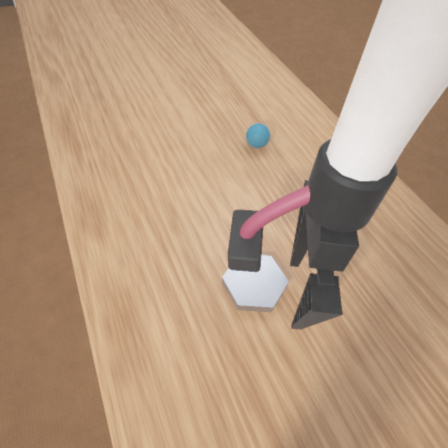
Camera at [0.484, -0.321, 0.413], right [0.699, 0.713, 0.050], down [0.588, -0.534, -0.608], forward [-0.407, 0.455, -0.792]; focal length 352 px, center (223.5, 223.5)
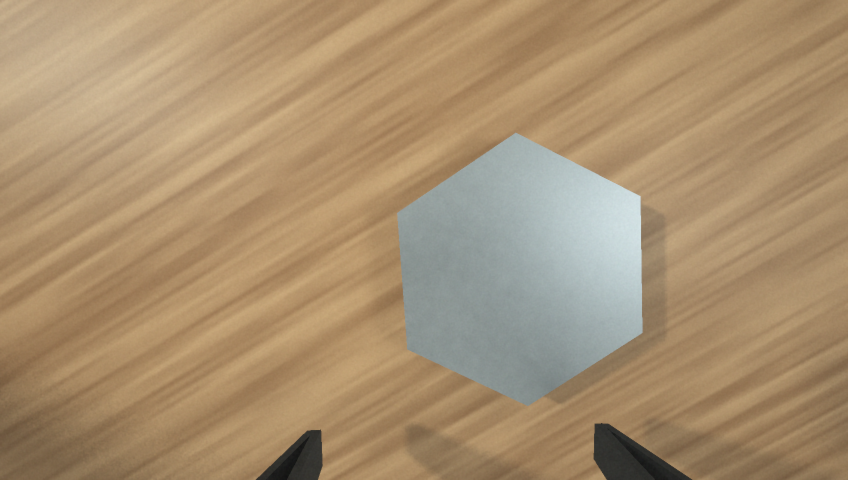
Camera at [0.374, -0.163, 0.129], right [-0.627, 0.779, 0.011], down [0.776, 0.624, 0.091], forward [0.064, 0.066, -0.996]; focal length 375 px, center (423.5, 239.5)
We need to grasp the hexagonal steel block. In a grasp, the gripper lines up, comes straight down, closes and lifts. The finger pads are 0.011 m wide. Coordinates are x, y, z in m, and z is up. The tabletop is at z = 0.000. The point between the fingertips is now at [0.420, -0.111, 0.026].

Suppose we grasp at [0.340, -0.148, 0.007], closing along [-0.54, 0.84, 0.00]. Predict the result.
It slips out as the fingers close.
